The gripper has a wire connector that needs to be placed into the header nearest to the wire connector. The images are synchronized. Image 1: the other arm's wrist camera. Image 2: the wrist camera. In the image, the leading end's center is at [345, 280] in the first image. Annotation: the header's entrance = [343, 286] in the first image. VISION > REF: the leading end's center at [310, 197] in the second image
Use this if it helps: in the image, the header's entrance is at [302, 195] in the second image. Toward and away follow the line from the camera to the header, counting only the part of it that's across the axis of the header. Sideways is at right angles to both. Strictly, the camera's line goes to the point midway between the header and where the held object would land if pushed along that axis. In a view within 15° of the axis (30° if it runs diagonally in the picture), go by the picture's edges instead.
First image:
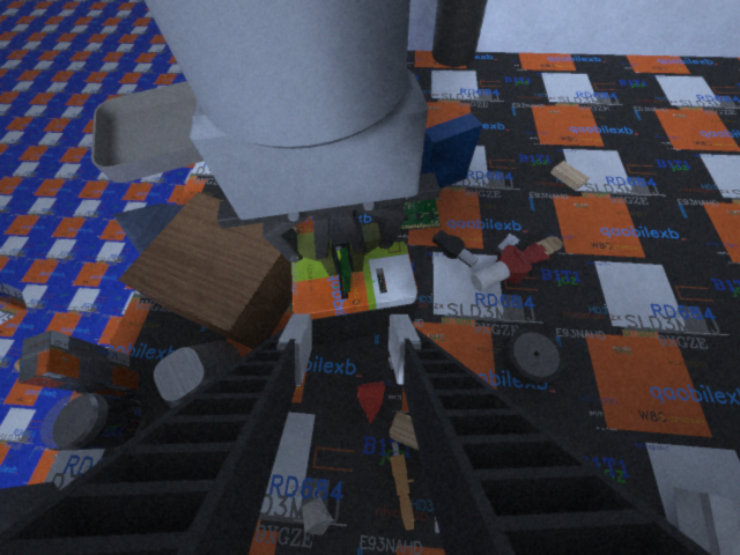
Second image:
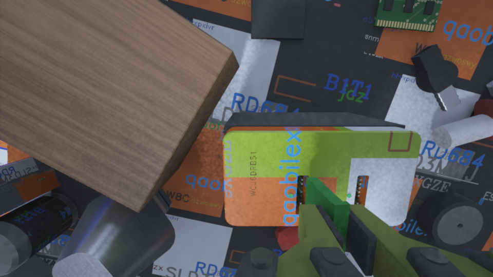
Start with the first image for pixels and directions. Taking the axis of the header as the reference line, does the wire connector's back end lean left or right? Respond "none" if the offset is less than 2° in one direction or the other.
Right
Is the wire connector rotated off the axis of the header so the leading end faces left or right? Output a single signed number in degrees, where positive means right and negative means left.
-6.1
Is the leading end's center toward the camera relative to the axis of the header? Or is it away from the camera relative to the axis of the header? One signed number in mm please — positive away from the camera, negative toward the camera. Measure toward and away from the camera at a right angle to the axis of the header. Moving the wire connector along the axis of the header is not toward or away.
1.4
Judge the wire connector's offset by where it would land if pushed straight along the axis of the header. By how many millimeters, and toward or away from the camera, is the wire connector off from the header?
1.4 mm away from the camera.
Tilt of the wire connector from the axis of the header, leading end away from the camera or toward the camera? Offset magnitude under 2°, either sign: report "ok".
ok
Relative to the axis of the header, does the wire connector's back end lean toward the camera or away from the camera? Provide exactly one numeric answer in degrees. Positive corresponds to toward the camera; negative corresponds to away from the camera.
-0.6
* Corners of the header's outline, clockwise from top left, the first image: [338, 274], [345, 273], [348, 298], [341, 299]
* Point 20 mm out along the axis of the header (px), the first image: [339, 272]
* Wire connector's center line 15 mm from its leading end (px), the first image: [345, 269]
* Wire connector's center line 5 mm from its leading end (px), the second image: [314, 203]
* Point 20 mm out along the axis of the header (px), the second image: [315, 222]
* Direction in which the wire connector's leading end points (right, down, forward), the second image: [-0.10, -0.21, 0.97]
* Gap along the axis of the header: 4.6 mm
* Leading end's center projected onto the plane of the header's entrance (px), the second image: [307, 192]
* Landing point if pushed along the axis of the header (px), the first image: [346, 283]
